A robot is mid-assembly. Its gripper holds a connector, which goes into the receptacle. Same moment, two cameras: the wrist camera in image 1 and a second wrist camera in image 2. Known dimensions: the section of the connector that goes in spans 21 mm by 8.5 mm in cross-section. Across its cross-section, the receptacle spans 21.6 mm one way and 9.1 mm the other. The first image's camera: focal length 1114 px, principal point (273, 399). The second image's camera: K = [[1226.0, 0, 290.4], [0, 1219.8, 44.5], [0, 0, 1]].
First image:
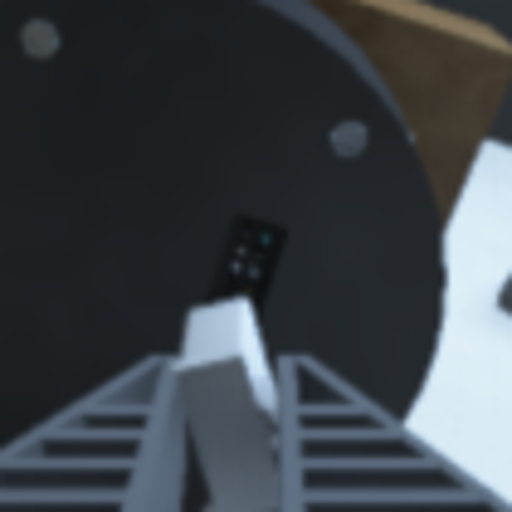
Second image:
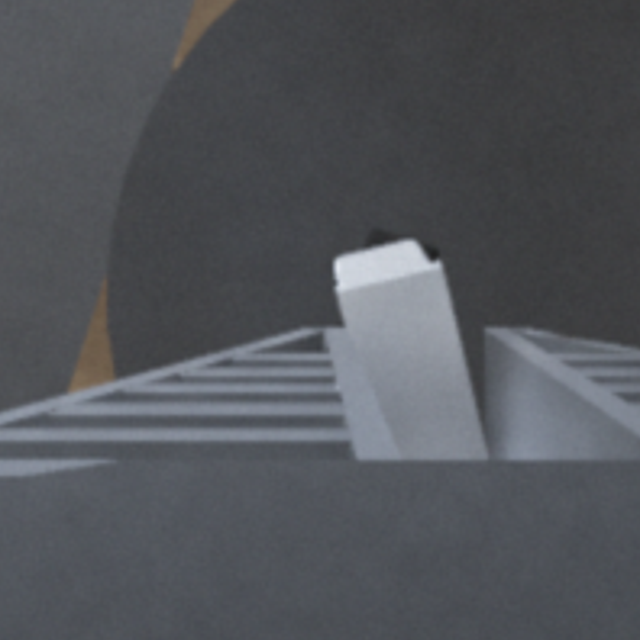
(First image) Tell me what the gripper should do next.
Turn the connector 31 deg clockwise, as seen from its back end. Move the connector 3 mm nearer to the camera. Then push it straight in.

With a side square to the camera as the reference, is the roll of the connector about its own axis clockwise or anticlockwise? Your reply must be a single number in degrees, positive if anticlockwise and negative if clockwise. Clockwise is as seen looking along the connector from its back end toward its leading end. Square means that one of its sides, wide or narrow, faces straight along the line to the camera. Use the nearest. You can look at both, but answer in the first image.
18

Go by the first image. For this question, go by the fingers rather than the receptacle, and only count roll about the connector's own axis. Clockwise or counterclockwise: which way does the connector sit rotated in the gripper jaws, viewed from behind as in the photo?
Counterclockwise
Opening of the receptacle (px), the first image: (241, 282)
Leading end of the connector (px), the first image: (236, 371)
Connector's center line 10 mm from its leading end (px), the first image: (233, 404)
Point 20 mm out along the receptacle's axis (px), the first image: (238, 333)
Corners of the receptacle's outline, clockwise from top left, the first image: (234, 211), (289, 229), (249, 348), (195, 333)
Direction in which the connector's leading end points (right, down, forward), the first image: [0.00, -0.46, 0.89]
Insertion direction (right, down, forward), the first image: [0.00, -0.46, 0.89]
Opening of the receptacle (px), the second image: (379, 322)
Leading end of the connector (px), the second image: (399, 349)
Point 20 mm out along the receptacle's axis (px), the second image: (393, 365)
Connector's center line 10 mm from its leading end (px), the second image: (409, 376)
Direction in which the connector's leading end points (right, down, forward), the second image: [0.00, 0.00, 1.00]
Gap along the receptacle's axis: 26 mm
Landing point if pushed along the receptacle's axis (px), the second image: (380, 296)
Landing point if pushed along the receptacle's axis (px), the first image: (240, 300)
